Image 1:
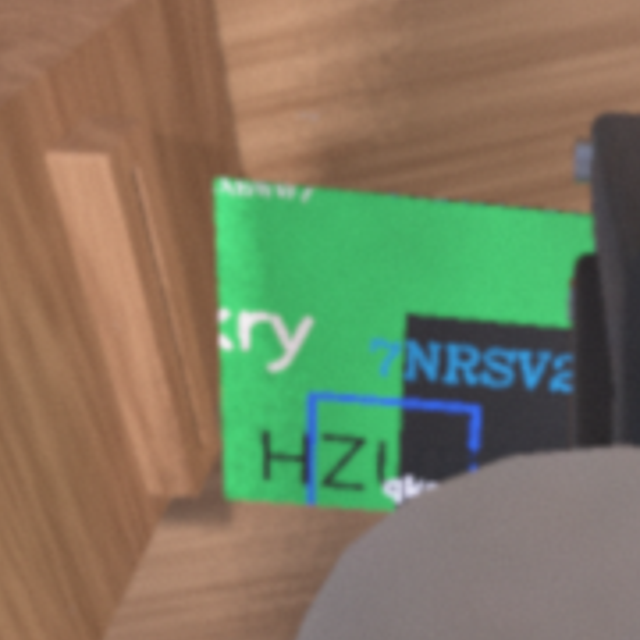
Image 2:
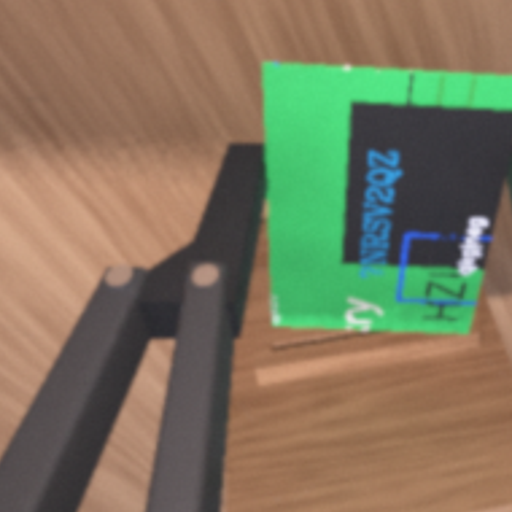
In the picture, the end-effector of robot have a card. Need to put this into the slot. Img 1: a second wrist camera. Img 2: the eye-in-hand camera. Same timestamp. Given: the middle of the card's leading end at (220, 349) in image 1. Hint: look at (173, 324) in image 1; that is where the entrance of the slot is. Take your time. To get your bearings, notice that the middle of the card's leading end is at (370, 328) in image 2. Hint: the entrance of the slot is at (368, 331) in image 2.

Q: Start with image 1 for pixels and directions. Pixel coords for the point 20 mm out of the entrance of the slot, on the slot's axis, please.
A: (304, 329)
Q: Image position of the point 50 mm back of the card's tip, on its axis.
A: (556, 377)
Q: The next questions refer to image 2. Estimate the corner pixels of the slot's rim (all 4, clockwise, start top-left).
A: (276, 344), (455, 314), (456, 318), (277, 348)
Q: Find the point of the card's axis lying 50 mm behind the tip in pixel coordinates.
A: (384, 198)
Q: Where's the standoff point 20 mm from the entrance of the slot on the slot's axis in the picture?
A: (367, 288)
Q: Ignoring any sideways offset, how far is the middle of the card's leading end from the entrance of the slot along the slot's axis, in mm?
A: 9 mm
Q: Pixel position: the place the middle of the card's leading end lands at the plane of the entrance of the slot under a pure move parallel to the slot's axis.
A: (371, 347)
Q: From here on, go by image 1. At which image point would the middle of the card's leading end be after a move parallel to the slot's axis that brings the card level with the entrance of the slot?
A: (159, 346)
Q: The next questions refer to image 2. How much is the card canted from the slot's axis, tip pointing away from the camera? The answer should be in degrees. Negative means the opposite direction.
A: -1
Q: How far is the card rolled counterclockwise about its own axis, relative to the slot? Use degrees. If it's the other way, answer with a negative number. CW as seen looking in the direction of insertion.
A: -11
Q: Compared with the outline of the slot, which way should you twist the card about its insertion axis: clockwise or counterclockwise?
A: Twist it counterclockwise.
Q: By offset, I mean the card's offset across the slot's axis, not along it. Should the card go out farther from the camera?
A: Yes
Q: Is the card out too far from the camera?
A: No
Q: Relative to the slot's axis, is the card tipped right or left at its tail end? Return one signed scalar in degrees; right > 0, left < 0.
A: +4
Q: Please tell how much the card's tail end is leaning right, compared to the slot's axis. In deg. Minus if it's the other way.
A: +4
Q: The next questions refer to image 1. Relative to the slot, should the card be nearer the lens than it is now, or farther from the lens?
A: Farther
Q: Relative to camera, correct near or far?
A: Far
